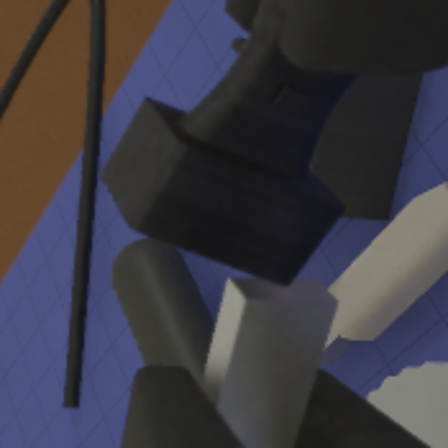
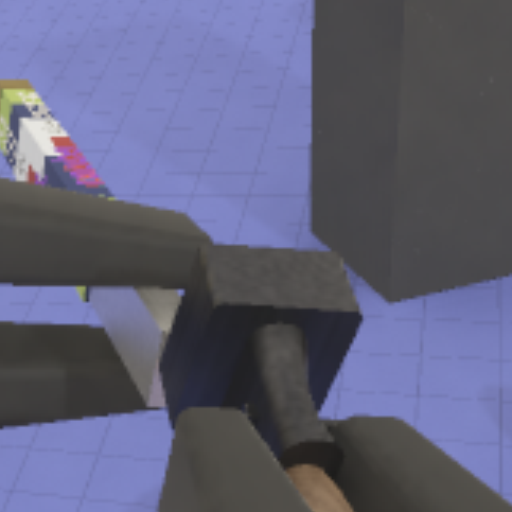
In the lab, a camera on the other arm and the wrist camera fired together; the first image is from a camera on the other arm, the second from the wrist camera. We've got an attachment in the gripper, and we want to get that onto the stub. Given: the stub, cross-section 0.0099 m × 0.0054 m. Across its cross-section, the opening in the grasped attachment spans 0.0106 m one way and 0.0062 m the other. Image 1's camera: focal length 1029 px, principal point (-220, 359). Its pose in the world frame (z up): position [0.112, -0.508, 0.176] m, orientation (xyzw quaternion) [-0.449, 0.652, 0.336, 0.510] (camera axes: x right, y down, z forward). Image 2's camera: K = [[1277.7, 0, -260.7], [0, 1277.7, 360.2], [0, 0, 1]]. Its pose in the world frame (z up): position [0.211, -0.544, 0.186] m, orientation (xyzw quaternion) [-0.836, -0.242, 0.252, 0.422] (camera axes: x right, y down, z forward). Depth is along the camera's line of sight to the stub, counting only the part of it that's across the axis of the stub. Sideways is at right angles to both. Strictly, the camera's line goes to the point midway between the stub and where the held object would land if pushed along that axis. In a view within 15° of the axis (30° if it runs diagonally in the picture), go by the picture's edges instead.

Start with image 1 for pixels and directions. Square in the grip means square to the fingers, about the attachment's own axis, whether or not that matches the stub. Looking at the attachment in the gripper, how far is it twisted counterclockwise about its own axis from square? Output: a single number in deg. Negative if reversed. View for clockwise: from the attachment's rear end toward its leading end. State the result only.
0.4
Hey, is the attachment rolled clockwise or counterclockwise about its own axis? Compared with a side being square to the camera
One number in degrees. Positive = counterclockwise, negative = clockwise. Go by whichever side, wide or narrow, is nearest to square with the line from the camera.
27.6
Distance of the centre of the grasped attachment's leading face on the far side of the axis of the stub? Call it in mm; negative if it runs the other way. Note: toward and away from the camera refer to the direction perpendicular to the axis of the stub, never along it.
0.2
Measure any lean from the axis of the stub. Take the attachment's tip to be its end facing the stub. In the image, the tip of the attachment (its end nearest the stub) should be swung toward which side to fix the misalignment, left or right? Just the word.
right
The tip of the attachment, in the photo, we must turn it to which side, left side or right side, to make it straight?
right
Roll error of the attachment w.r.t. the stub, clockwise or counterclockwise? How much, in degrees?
0.0 degrees
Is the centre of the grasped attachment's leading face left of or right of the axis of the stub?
left
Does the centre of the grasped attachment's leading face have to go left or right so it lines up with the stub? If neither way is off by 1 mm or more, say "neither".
right
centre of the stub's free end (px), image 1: (282, 289)
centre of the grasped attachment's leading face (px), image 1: (190, 229)
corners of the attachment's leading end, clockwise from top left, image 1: (96, 173), (244, 229), (291, 291), (128, 230)
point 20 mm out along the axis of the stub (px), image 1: (333, 108)
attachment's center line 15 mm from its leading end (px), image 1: (270, 106)
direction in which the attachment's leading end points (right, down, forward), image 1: [-0.34, 0.78, 0.52]
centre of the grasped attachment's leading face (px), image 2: (244, 313)
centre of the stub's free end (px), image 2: (177, 370)
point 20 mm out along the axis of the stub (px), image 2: (228, 450)
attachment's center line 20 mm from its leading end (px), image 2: (281, 445)
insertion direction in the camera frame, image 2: [0.05, -0.41, 0.91]
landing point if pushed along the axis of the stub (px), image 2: (231, 297)
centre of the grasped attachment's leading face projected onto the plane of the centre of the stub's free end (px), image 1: (181, 269)
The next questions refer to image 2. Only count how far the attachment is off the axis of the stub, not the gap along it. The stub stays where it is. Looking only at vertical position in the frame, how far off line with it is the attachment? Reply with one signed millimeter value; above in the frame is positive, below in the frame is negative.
+9.4 mm
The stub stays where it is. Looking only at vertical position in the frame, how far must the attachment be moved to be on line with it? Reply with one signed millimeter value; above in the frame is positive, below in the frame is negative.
-9.4 mm
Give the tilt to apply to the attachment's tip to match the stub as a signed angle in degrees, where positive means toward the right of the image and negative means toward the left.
-2.9°
